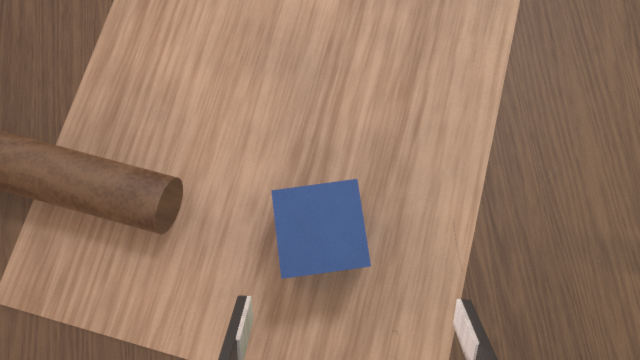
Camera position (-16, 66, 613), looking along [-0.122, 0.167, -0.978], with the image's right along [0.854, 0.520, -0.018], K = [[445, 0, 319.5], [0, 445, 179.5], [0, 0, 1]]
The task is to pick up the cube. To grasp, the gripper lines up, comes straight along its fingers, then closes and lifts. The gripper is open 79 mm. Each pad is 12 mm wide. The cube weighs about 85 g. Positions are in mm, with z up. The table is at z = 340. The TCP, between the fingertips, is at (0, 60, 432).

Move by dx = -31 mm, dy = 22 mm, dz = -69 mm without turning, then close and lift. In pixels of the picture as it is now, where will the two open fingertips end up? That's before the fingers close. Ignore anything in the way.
(248, 234) and (389, 235)

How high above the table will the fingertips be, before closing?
23 mm

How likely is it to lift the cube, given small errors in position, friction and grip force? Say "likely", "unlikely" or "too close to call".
likely

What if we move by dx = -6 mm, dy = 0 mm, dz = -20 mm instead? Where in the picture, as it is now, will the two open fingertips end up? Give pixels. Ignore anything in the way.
(248, 297) and (429, 300)

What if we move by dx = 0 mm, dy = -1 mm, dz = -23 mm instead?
(259, 306) and (438, 309)

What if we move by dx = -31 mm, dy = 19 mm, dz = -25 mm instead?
(228, 230) and (399, 232)

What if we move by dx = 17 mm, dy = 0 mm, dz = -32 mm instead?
(294, 322) and (468, 325)
